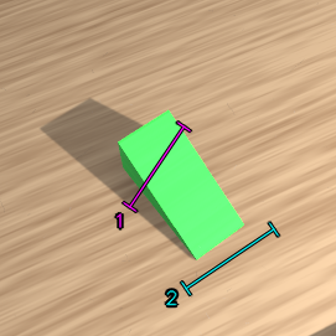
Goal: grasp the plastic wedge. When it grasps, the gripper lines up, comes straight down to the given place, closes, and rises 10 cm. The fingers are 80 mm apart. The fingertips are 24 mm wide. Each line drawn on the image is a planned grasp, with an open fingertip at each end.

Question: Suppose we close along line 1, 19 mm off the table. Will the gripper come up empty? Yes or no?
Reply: No
